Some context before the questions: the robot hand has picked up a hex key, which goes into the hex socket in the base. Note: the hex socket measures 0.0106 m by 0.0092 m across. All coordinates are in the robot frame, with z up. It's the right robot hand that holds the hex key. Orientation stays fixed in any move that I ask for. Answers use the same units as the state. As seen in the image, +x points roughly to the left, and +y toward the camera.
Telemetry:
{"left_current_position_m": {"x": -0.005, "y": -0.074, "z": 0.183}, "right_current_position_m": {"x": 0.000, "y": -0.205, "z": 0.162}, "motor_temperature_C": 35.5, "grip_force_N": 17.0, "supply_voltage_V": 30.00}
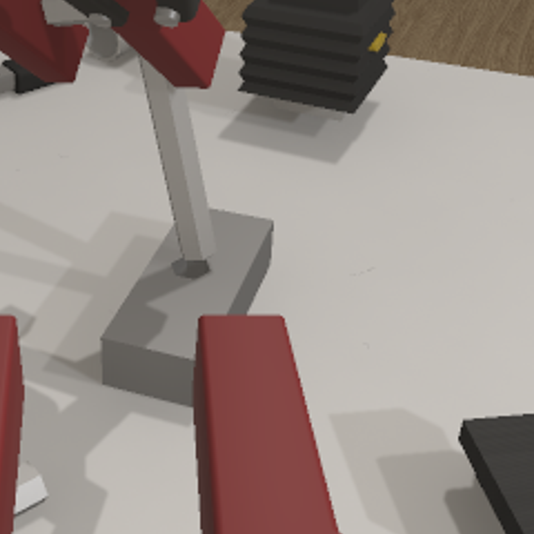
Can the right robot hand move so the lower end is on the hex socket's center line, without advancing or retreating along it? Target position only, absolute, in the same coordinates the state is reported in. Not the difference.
{"x": 0.002, "y": -0.204, "z": 0.162}
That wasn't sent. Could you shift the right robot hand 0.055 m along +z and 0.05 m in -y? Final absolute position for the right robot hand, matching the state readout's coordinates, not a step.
{"x": 0.000, "y": -0.255, "z": 0.217}
